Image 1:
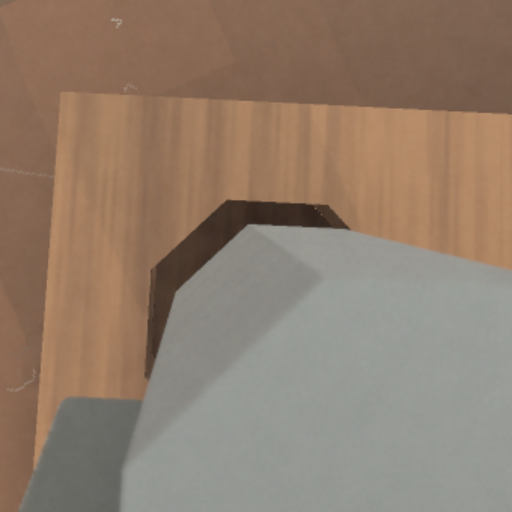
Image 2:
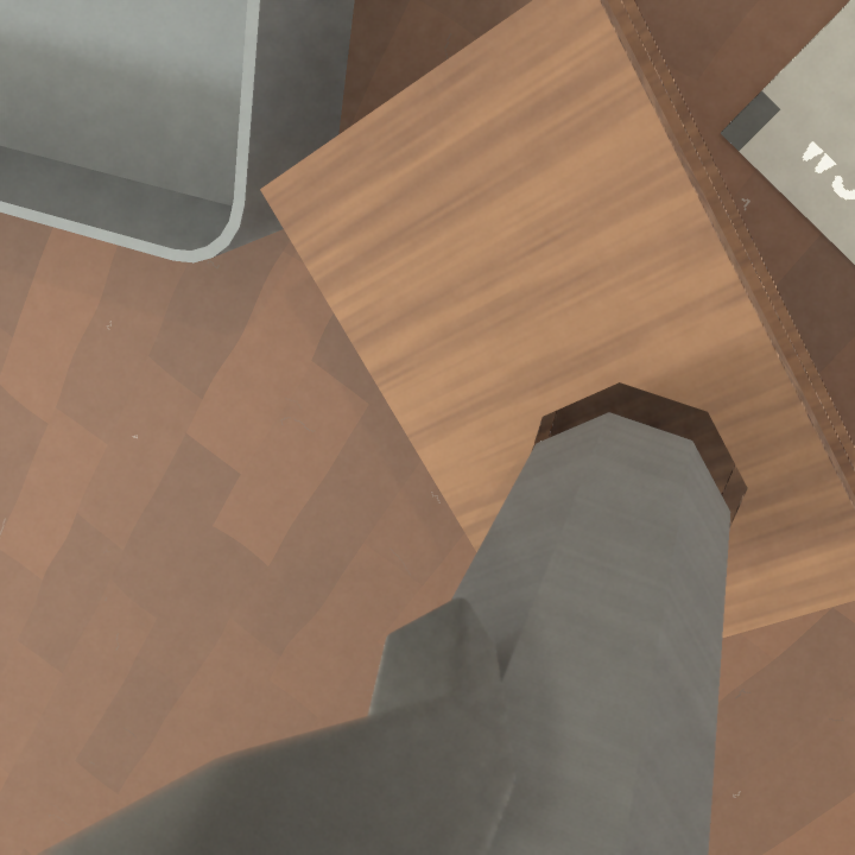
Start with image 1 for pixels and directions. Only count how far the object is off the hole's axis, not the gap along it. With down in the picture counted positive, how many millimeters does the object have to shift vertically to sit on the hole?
-1 mm

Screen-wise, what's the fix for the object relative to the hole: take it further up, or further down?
Take it further up on the screen.

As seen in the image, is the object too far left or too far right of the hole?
Too far right

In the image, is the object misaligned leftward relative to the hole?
No
